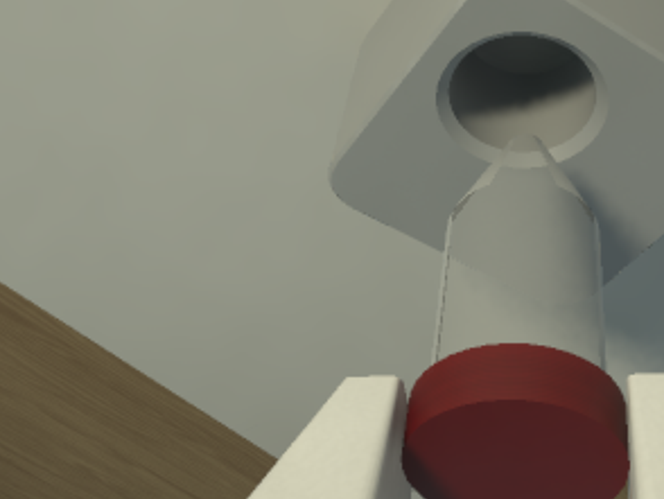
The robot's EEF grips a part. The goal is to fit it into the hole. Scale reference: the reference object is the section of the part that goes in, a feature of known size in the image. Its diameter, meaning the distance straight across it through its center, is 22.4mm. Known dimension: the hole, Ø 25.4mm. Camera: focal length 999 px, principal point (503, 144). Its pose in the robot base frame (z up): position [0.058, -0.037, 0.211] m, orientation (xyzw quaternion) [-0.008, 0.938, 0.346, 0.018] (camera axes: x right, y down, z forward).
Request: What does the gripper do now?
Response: It's lined up and straight, so push it straight in.

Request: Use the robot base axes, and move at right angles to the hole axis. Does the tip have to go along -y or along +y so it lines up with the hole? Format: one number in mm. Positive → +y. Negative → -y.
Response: 0.0

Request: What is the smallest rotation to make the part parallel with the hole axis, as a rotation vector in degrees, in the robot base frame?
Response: [0, 0, 0]

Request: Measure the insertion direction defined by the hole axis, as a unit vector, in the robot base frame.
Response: [0.00, 0.00, -1.00]

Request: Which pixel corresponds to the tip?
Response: (526, 146)

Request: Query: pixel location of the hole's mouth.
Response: (522, 103)

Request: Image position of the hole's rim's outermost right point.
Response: (596, 106)

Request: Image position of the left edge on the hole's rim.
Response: (447, 100)

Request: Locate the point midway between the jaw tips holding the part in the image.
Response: (516, 408)

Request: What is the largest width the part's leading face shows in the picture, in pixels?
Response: 34

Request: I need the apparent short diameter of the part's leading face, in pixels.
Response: 26

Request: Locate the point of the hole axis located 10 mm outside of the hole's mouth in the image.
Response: (520, 141)

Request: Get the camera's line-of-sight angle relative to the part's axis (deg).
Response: 40

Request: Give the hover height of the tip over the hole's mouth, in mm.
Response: 11.3

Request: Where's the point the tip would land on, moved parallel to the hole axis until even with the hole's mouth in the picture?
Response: (527, 103)

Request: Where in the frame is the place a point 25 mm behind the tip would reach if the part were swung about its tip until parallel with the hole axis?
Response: (521, 260)

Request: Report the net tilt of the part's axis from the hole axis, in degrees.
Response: 0
